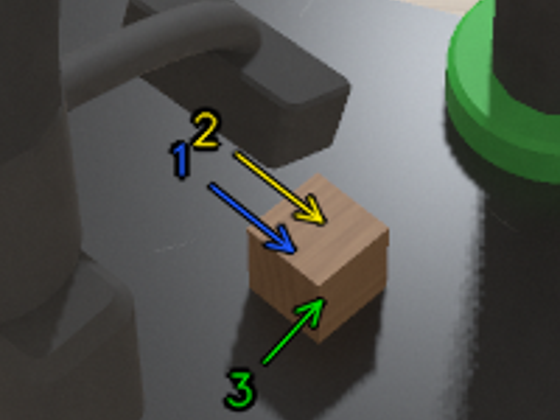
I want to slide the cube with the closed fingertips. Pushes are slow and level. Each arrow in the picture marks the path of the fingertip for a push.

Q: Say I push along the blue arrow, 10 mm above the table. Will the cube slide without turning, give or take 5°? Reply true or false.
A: true
